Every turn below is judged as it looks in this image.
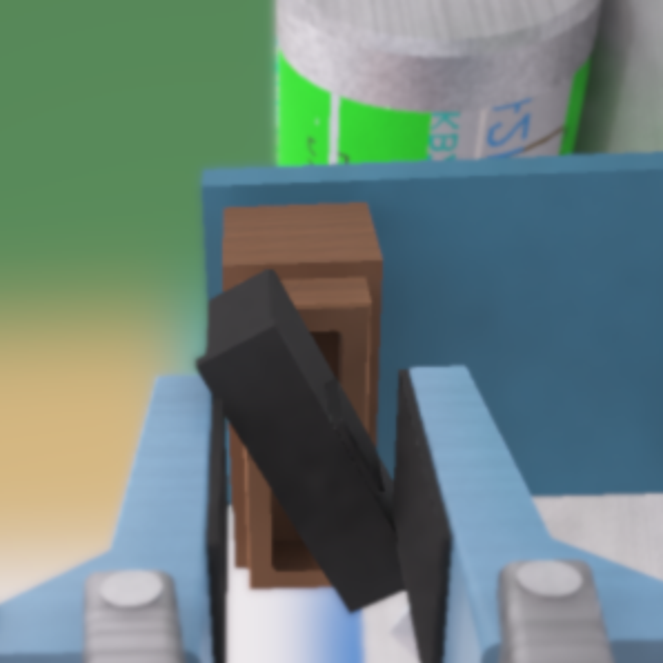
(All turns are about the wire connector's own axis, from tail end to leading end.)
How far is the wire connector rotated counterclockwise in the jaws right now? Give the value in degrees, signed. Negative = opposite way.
27
